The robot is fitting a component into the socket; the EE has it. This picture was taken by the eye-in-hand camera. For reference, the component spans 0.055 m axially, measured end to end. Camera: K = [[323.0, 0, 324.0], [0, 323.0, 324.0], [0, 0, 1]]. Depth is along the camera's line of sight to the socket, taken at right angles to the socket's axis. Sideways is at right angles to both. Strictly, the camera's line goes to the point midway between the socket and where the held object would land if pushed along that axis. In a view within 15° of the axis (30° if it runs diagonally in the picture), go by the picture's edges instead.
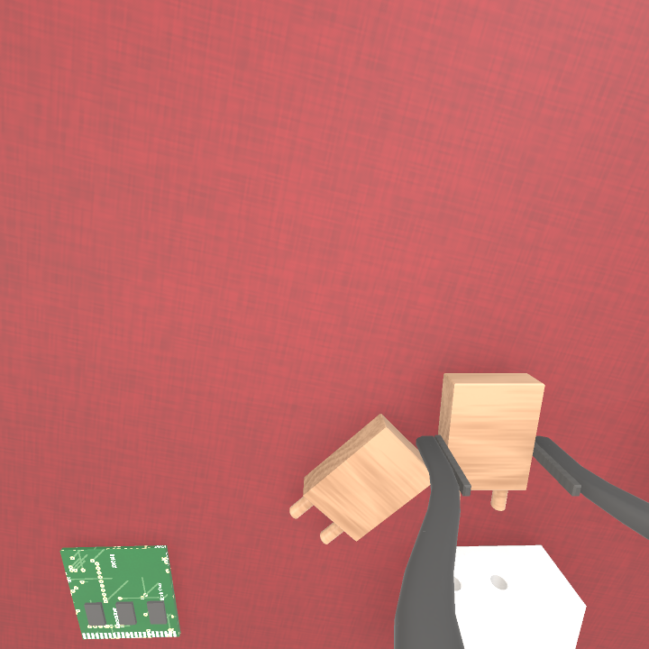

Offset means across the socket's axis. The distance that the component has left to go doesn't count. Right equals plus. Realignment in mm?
4.0 mm

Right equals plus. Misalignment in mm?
-4.0 mm

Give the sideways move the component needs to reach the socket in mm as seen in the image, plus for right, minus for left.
+4.0 mm

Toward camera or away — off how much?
7.3 mm away from the camera.

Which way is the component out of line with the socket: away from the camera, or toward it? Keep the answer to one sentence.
It is out of line away from the camera.

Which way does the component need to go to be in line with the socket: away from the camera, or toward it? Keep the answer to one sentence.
It needs to go toward the camera.
